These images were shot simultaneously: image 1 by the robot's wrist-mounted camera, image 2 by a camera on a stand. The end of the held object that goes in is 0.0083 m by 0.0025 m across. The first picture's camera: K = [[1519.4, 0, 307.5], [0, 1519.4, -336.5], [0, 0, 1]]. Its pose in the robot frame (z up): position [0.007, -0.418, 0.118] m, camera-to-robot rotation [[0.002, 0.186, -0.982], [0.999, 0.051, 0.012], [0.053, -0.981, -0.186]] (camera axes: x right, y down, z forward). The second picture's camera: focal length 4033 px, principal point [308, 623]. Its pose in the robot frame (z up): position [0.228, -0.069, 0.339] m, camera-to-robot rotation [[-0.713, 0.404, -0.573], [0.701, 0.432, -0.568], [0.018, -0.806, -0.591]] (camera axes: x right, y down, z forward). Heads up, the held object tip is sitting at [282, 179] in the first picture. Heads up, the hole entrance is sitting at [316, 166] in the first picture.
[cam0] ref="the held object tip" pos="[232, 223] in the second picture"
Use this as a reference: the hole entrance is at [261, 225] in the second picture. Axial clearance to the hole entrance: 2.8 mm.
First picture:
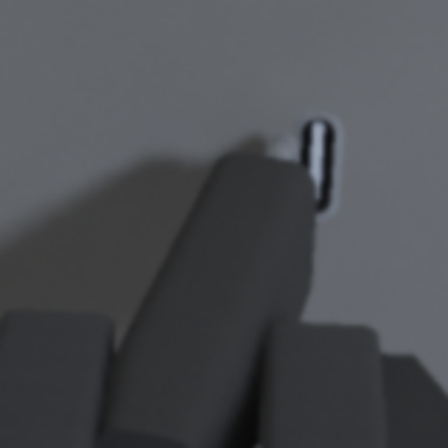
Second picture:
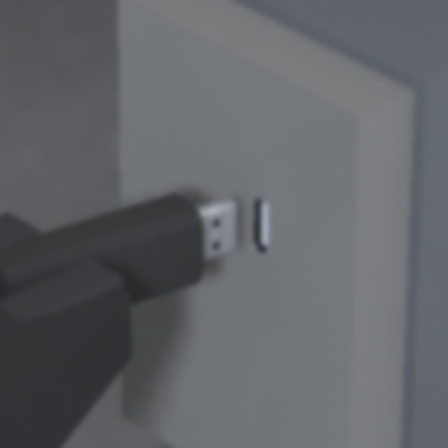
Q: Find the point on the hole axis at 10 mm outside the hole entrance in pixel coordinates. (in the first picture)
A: [317, 233]
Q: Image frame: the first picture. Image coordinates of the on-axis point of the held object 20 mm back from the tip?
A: [220, 327]
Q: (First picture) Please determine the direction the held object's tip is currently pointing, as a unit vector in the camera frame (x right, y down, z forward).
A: [0.20, -0.17, 0.97]
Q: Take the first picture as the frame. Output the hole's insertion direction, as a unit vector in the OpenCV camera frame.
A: [0.00, -0.19, 0.98]
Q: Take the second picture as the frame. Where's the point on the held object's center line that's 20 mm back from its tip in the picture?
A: [107, 262]
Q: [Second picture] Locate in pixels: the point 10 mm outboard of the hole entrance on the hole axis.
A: [208, 251]
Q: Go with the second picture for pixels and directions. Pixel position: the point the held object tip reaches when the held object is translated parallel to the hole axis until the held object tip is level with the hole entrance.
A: [247, 216]
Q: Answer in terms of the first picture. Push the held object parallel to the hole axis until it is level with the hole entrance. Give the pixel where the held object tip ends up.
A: [283, 161]
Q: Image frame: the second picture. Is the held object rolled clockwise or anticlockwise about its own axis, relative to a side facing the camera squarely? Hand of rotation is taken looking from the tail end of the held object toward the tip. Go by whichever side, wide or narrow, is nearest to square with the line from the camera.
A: clockwise
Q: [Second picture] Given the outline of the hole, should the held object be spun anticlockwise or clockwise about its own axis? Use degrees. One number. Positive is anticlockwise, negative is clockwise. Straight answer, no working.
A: 0
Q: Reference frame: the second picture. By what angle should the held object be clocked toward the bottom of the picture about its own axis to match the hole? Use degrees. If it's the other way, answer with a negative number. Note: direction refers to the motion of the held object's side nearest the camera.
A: 0
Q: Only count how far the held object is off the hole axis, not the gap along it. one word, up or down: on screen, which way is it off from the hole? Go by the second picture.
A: up
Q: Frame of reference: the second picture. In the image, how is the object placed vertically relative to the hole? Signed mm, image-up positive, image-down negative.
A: +2.0 mm
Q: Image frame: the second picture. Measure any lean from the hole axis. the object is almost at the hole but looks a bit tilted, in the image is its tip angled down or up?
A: its tip is angled down.
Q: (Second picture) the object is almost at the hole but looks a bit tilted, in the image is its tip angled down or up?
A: its tip is angled down.
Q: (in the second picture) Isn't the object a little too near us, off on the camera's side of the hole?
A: No
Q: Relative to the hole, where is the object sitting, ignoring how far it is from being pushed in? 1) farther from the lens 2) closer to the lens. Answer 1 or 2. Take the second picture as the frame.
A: 1
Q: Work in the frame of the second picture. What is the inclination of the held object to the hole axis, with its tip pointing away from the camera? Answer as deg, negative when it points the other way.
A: -9
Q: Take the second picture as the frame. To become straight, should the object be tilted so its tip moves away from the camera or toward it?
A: It should be tilted so its tip moves away from the camera.
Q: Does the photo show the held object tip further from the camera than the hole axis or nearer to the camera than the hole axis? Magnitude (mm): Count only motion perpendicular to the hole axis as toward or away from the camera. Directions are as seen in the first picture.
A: 0.4 mm nearer
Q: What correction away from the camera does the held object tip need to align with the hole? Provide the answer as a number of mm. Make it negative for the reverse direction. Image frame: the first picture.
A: +0.4
